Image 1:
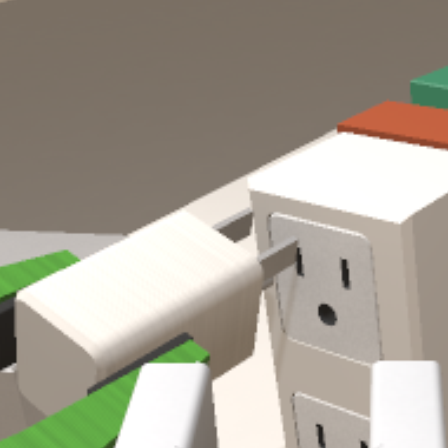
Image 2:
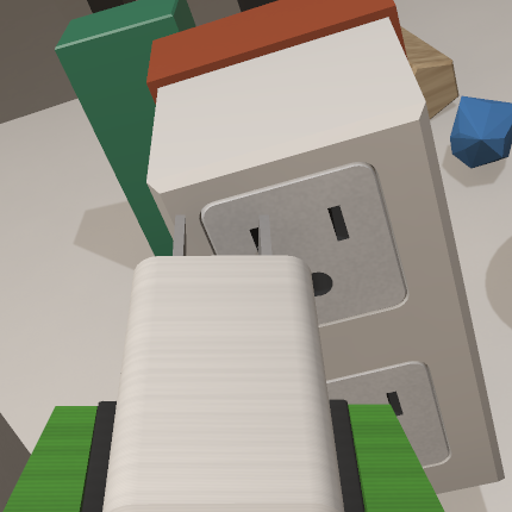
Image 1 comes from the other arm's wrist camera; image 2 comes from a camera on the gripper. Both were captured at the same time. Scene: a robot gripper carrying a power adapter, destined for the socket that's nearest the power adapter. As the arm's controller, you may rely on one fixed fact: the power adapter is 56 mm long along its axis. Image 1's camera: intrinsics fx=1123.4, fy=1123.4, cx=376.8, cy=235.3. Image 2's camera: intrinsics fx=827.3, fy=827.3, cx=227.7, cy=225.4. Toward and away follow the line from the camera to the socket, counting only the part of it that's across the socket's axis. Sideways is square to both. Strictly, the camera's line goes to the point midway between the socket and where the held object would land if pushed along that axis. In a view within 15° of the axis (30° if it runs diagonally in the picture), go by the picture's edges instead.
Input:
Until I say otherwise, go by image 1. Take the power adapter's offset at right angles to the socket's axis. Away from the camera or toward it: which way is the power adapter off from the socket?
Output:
away
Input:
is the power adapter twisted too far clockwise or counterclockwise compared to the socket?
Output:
clockwise
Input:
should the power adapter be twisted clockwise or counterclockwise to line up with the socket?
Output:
counterclockwise
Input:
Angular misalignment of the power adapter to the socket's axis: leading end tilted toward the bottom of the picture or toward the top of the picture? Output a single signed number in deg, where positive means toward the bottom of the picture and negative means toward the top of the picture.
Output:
0
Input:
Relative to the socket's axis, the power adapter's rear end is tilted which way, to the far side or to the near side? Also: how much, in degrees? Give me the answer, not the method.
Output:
1° to the far side
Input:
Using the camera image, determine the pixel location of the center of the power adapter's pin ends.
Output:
(270, 254)
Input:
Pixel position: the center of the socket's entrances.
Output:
(324, 289)
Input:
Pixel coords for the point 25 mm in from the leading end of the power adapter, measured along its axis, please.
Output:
(183, 303)
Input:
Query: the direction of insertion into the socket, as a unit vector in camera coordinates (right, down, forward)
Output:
[0.61, -0.37, 0.70]
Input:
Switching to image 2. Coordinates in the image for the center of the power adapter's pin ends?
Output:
(222, 255)
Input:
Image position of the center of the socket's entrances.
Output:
(308, 258)
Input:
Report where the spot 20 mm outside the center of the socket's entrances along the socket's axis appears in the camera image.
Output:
(320, 345)
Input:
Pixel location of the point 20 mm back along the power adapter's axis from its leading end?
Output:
(222, 345)
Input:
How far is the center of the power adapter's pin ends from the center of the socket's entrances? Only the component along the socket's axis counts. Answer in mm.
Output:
1.9 mm
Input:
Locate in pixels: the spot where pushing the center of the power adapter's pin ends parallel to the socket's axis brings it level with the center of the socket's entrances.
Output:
(222, 248)
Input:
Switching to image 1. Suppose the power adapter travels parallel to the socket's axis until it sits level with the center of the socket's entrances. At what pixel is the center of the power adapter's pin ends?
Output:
(276, 250)
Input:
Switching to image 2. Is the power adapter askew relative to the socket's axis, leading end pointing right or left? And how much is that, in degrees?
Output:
0°
